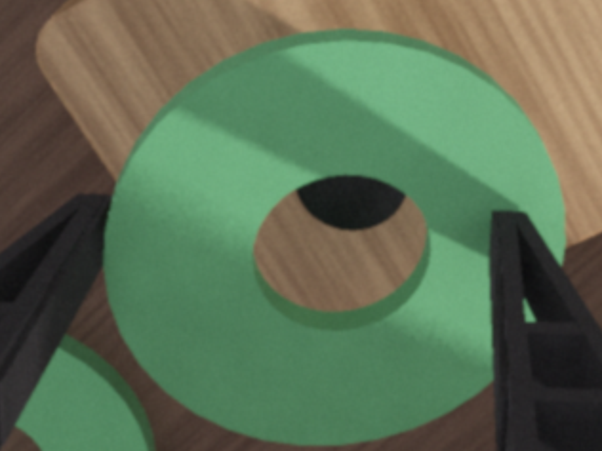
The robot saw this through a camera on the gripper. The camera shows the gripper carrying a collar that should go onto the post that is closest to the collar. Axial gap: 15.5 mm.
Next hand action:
Swing the collar's rear end 9° left, pivoting on its leading end. Then guide it straight on.
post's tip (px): (351, 180)
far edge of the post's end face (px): (342, 230)
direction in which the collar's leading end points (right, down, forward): [-0.20, -0.33, 0.92]
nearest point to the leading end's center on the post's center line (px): (341, 236)
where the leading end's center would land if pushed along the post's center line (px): (351, 180)
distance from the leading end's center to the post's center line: 0 mm
